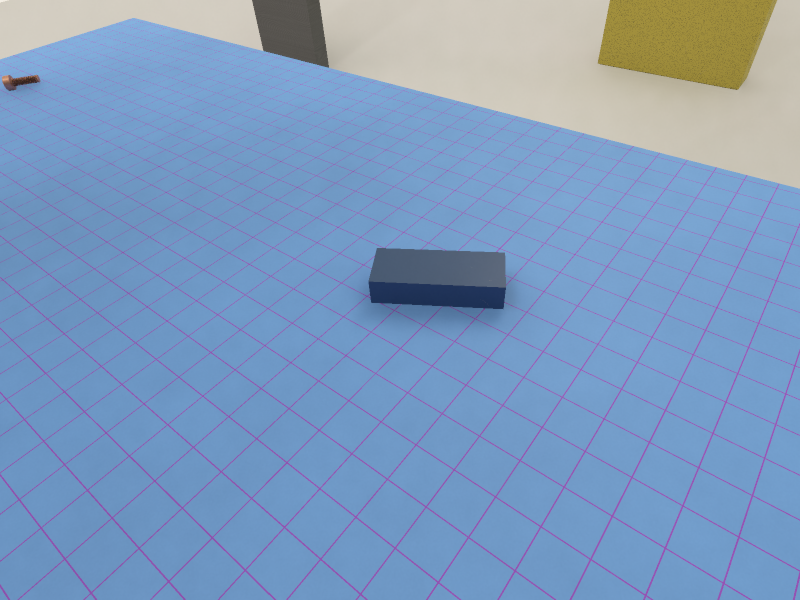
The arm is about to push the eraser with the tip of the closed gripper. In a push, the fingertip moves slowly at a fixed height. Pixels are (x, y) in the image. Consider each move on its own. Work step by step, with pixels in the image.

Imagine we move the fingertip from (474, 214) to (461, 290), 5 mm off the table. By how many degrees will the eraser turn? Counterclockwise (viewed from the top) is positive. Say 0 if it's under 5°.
Center of mass: (438, 277)
Looking along the push, its line passes 11 mm left of the center of mass.
Pushing on the left turns it clockwise.
Answer: -47

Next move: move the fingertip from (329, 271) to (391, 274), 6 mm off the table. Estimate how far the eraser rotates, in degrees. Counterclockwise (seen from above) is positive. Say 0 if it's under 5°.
Center of mass: (438, 277)
The line of the push goes through the center of mass.
That leaves almost no lever to turn it.
Answer: 0

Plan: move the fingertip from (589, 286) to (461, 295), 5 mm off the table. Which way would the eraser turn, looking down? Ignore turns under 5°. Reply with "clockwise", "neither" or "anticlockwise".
Center of mass: (438, 277)
Looking along the push, its line passes 11 mm left of the center of mass.
Pushing on the left turns it clockwise.
Answer: clockwise

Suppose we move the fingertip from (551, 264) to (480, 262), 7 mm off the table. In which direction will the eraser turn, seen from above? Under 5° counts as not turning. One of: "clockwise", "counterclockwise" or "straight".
Center of mass: (438, 277)
Looking along the push, its line passes 10 mm right of the center of mass.
Pushing on the right turns it counterclockwise.
Answer: counterclockwise

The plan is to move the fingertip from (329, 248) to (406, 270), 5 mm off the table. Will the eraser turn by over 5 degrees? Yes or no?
Center of mass: (438, 277)
The line of the push goes through the center of mass.
That leaves almost no lever to turn it.
Answer: No

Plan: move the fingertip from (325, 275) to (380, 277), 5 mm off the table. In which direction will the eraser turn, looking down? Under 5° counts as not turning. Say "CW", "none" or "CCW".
Center of mass: (438, 277)
The line of the push goes through the center of mass.
That leaves almost no lever to turn it.
Answer: none
